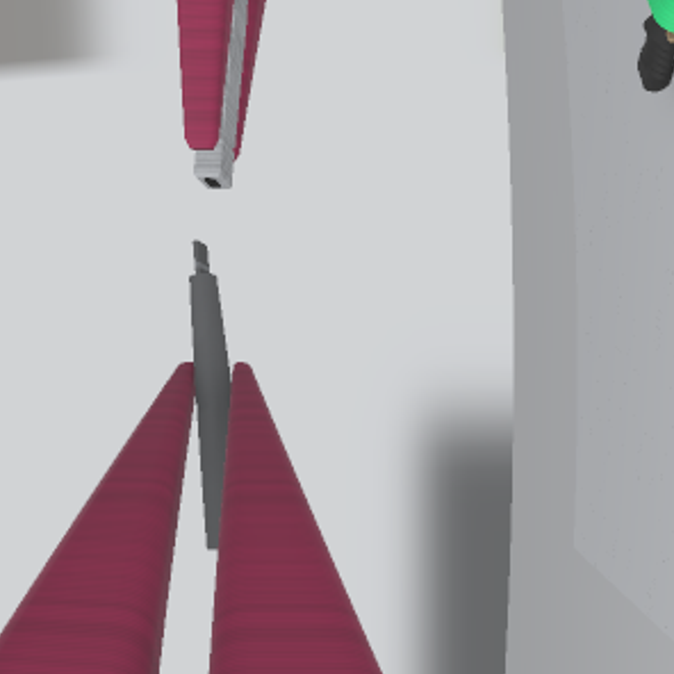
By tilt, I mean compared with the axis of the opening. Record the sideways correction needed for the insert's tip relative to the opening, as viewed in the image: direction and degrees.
Right, 10°

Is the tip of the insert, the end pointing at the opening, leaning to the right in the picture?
No

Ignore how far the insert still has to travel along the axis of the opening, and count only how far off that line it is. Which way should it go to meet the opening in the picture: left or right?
Right

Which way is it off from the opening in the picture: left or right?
Left

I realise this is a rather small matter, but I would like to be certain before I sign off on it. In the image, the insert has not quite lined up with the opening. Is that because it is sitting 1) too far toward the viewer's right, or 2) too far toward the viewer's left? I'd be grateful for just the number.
2

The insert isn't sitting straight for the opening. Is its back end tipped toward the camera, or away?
Toward
